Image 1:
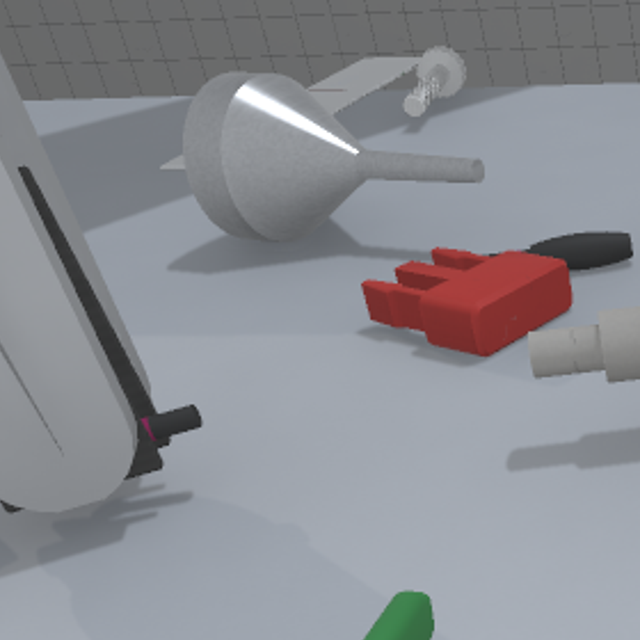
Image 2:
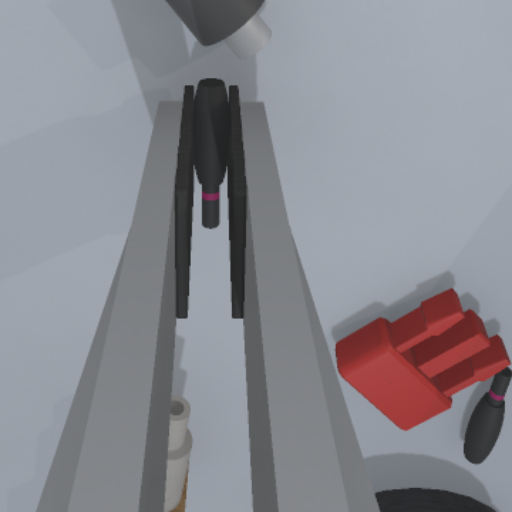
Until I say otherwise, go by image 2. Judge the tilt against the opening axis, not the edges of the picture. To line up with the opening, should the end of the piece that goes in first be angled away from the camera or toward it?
away
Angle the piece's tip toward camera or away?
away
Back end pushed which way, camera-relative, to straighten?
Toward the camera.
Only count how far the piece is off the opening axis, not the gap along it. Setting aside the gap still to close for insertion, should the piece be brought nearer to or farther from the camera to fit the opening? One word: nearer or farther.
nearer
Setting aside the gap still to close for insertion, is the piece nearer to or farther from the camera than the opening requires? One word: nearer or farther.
farther
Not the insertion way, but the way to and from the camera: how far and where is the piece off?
4 mm too far from the camera
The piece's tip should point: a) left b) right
a
